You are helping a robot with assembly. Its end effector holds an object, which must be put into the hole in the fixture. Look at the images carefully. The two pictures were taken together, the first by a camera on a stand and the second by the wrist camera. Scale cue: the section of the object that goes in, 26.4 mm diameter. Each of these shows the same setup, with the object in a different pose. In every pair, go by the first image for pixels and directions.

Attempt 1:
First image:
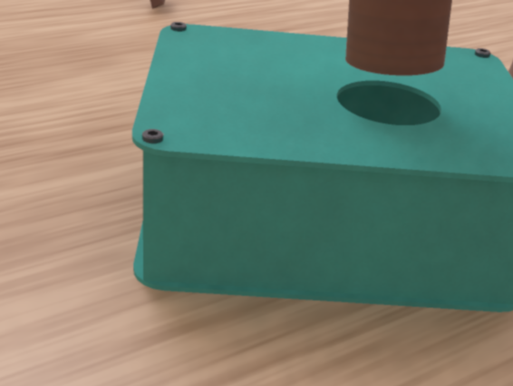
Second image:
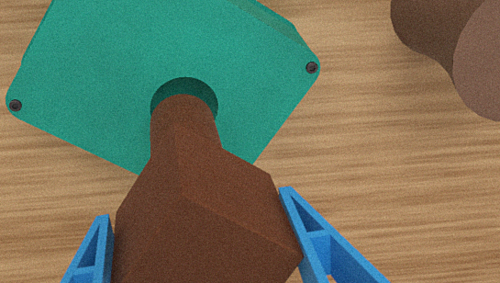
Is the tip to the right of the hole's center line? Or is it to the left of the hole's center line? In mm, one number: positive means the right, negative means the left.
-0.5
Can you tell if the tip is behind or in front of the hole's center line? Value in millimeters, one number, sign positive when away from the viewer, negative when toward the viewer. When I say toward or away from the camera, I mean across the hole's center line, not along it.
-2.0
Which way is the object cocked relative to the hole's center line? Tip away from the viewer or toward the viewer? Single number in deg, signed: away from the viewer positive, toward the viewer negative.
-4
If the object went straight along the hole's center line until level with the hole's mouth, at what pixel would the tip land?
[386, 104]

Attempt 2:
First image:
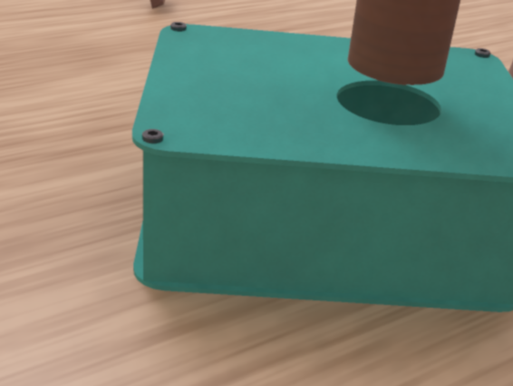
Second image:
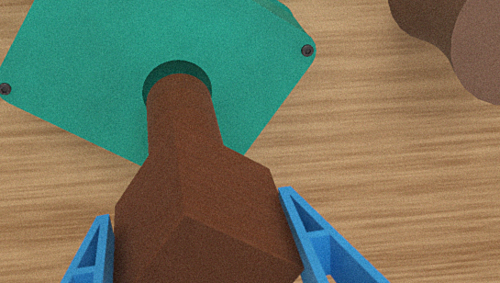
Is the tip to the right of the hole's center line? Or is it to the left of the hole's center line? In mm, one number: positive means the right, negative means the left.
0.0
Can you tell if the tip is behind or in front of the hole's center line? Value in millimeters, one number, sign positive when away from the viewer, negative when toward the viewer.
0.0
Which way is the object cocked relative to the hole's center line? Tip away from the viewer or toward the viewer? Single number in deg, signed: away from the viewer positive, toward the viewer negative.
0
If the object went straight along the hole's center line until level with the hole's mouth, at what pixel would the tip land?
[388, 101]

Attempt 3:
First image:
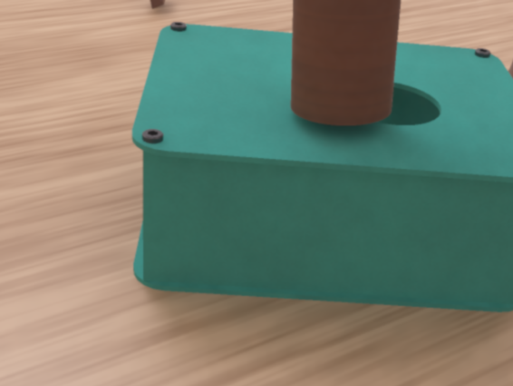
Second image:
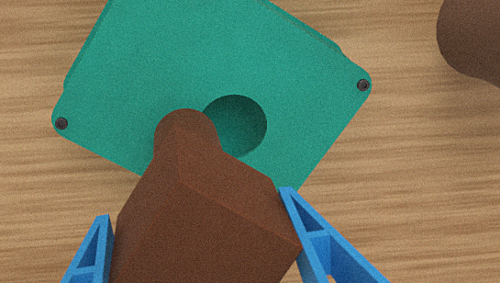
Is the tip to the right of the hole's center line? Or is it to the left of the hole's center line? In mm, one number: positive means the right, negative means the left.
-12.5
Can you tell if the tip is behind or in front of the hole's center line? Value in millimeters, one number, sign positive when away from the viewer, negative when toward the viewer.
-15.7
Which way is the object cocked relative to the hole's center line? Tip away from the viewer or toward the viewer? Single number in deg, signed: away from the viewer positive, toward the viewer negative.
-4
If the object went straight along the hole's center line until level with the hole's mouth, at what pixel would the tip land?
[339, 118]

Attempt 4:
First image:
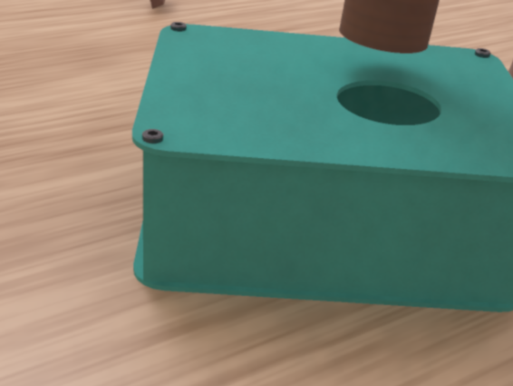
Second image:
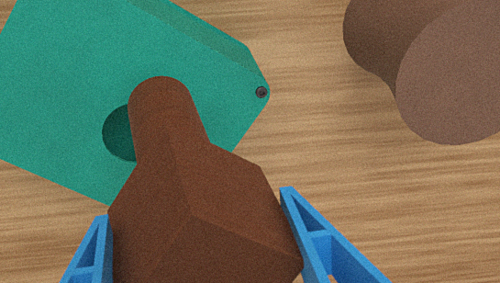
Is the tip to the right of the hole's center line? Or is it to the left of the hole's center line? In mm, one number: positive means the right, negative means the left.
-4.8
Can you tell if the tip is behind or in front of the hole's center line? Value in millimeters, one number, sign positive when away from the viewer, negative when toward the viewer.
20.0
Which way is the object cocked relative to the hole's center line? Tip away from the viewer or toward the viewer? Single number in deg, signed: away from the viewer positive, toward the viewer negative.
-3
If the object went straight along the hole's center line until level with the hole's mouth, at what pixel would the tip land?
[377, 72]

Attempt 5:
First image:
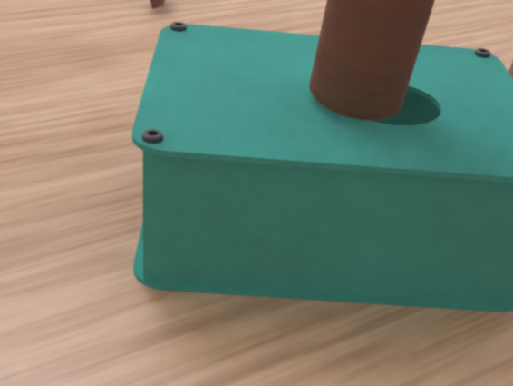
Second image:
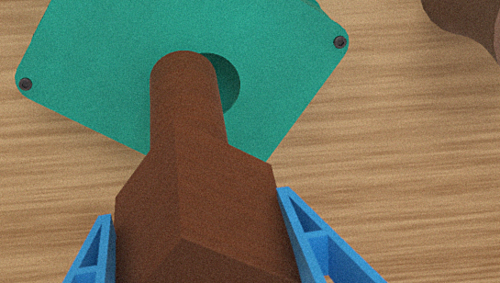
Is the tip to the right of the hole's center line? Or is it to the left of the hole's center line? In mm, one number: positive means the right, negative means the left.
-9.4
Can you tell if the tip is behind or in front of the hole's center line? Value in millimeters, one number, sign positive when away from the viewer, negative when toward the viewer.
-2.5
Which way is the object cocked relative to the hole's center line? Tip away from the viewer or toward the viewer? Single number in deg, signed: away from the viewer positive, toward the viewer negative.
7
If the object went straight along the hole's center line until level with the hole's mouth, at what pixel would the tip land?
[354, 100]
